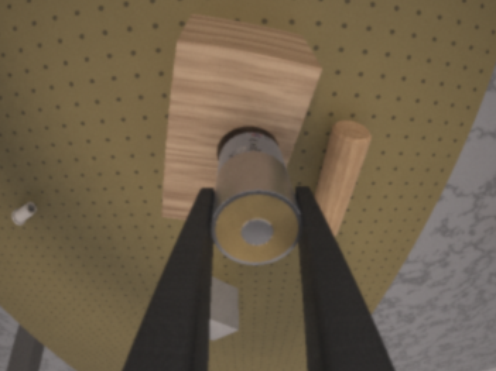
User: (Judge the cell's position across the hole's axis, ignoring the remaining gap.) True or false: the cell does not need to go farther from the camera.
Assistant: False
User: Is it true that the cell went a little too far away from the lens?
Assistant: No
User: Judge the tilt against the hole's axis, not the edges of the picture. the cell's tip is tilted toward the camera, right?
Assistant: no
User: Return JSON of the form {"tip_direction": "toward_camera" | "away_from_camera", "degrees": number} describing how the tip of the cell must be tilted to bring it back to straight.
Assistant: {"tip_direction": "toward_camera", "degrees": 14}
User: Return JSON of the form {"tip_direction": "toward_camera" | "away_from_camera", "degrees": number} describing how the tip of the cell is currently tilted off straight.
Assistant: {"tip_direction": "away_from_camera", "degrees": 14}
